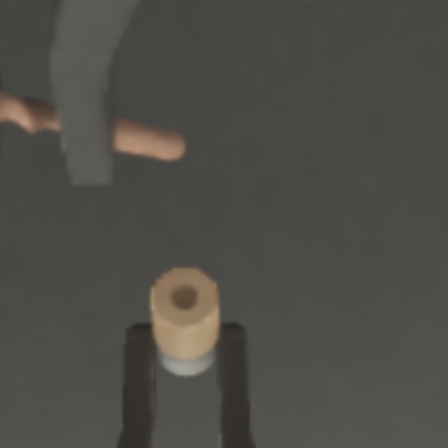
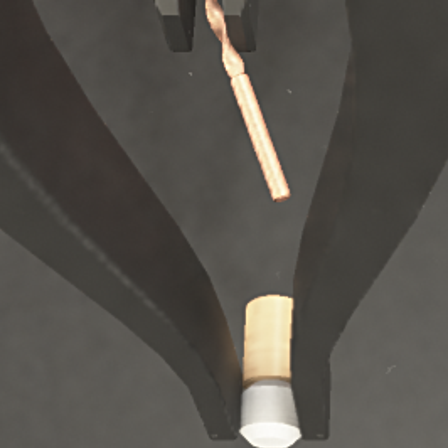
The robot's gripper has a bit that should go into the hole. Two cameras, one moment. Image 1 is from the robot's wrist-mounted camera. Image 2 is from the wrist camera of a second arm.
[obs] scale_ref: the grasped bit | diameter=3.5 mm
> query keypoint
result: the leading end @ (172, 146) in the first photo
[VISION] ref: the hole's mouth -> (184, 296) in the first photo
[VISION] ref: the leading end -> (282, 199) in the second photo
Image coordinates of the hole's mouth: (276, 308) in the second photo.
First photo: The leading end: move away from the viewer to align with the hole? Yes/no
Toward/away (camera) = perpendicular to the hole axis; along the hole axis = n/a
No
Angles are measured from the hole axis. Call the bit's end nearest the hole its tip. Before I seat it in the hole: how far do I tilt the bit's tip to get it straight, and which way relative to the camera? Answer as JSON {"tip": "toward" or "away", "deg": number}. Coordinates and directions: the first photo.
{"tip": "toward", "deg": 22}
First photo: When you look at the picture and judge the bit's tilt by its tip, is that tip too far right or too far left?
The tip is too far right.
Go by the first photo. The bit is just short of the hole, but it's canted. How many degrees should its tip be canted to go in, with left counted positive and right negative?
+21°
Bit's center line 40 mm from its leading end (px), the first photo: (27, 114)
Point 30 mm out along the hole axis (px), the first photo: (180, 210)
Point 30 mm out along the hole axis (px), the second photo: (282, 158)
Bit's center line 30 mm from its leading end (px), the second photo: (226, 44)
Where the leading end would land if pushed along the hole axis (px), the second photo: (277, 333)
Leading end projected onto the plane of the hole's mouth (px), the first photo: (177, 234)
